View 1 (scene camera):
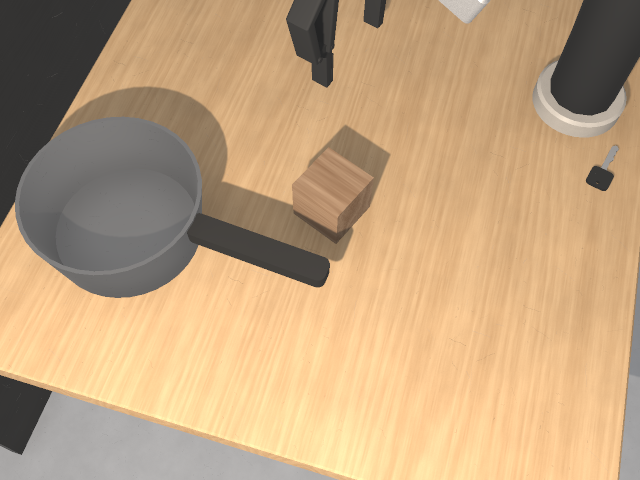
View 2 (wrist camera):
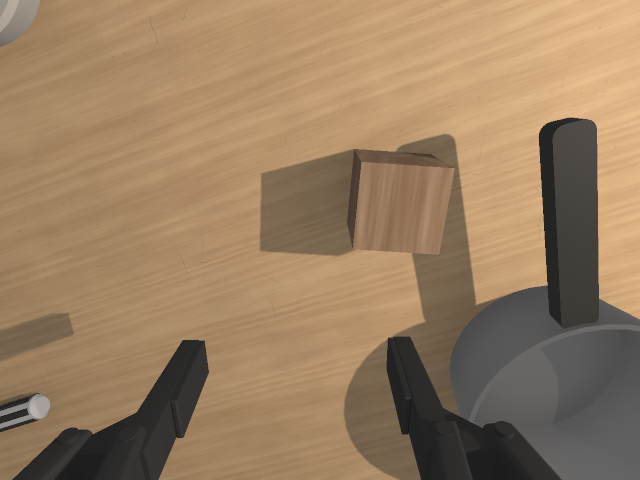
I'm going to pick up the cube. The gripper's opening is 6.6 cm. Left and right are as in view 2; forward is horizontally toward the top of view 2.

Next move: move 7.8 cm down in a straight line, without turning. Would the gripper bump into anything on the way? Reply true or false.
false
